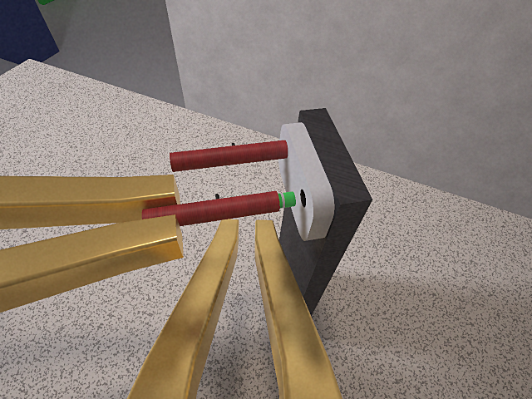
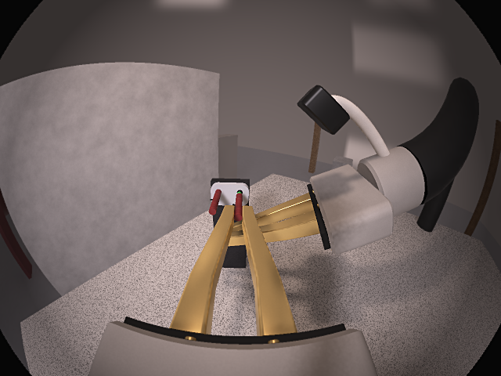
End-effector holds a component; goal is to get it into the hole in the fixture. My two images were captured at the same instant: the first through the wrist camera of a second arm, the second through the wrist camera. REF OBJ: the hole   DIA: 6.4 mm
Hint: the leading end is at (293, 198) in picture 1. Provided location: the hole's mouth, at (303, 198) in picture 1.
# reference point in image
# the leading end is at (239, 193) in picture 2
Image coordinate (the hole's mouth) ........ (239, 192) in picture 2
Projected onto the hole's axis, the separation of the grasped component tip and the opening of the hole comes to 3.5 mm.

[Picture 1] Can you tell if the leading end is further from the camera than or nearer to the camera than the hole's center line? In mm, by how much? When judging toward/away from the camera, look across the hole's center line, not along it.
0 mm
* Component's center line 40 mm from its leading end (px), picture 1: (183, 214)
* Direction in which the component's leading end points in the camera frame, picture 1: [0.98, -0.14, 0.16]
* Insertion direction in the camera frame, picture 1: [0.98, -0.14, 0.16]
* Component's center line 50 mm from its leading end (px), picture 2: (238, 216)
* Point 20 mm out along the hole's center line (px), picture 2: (239, 200)
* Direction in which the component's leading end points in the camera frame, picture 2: [-0.03, -0.43, 0.90]
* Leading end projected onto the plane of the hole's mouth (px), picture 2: (239, 192)
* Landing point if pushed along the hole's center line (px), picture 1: (302, 197)
